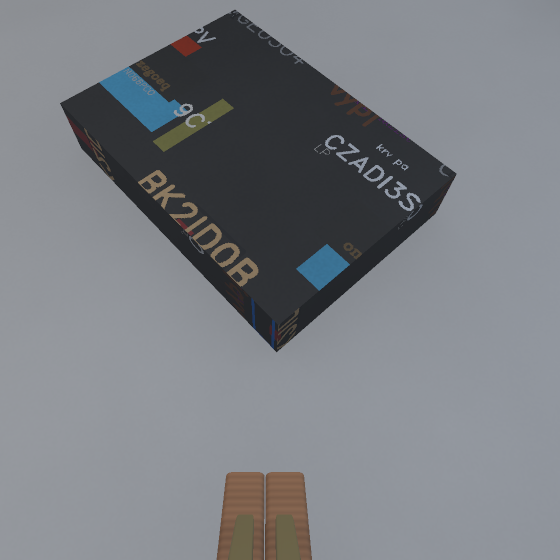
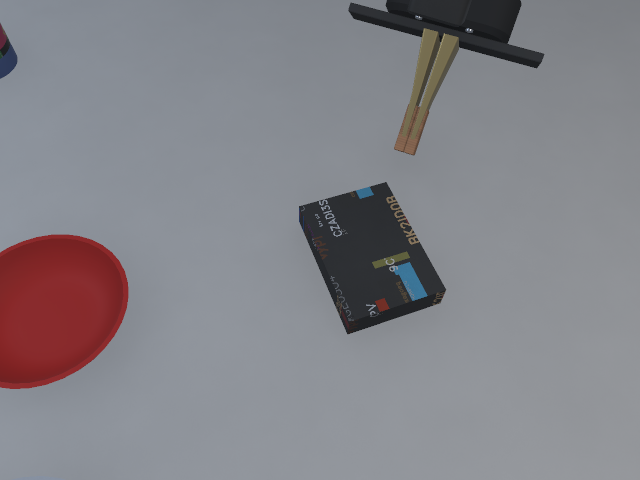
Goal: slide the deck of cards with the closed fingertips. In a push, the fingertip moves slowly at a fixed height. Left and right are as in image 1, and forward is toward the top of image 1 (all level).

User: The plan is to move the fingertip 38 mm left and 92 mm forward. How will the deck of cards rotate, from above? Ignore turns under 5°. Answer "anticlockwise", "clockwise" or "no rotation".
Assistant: clockwise

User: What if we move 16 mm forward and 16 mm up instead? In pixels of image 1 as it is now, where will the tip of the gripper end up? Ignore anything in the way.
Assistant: (266, 397)

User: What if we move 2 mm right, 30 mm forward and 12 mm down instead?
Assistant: (276, 369)

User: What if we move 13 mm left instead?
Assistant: (193, 502)
